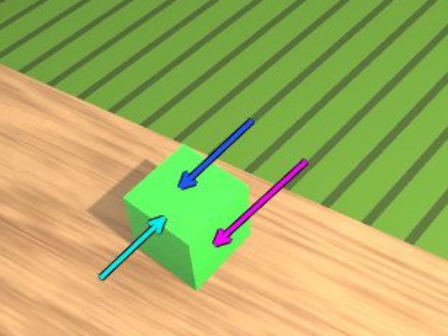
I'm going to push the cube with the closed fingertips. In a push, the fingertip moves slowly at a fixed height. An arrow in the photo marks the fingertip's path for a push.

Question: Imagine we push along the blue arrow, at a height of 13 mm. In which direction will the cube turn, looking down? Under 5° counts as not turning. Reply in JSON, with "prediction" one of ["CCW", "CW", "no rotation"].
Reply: {"prediction": "CCW"}
